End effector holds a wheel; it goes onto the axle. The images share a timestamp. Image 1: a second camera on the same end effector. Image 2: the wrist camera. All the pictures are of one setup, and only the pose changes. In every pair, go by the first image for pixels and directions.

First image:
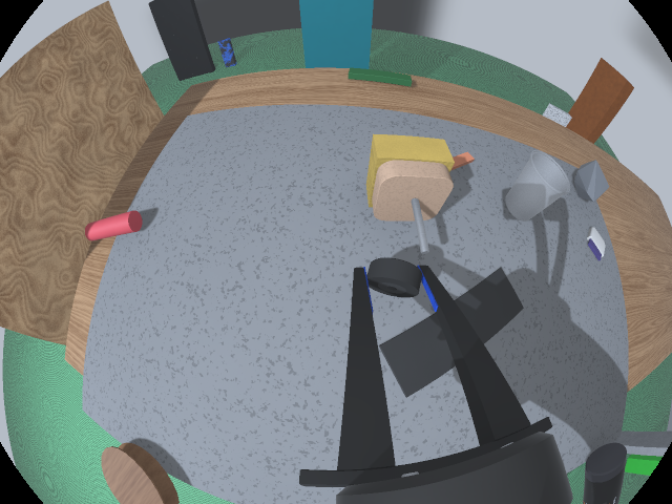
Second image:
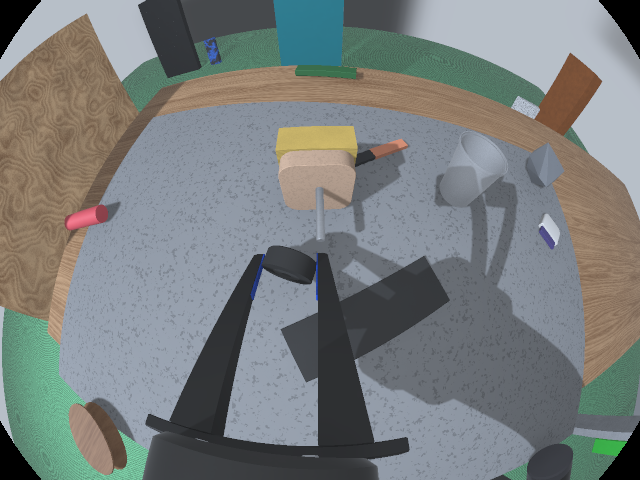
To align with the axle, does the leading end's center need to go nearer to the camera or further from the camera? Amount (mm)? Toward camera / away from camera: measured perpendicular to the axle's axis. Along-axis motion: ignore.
1.6 mm nearer
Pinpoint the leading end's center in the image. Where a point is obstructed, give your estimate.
(396, 269)
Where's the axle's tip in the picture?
(425, 252)
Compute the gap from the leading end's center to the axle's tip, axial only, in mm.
8.1

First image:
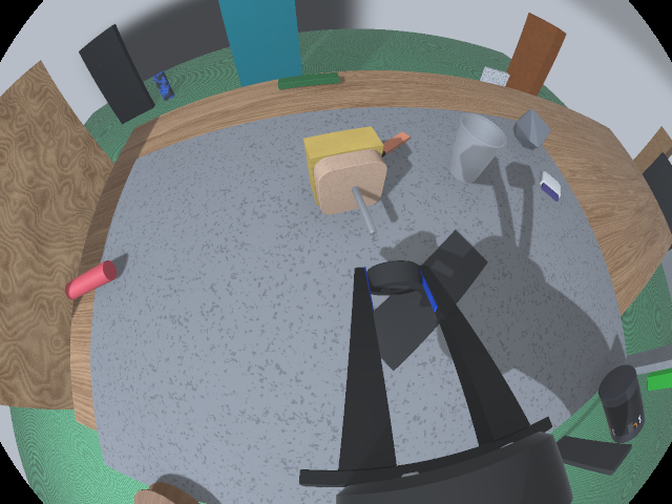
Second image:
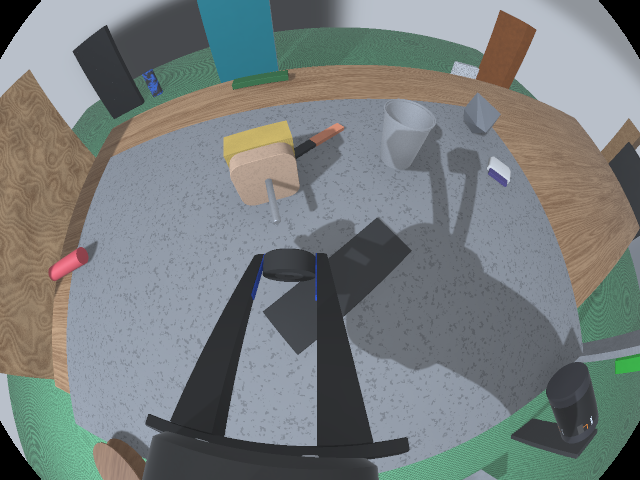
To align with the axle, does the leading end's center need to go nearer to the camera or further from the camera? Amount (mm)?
0.4 mm further
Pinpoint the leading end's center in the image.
(393, 269)
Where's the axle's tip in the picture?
(373, 233)
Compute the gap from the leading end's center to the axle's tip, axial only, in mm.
29.8
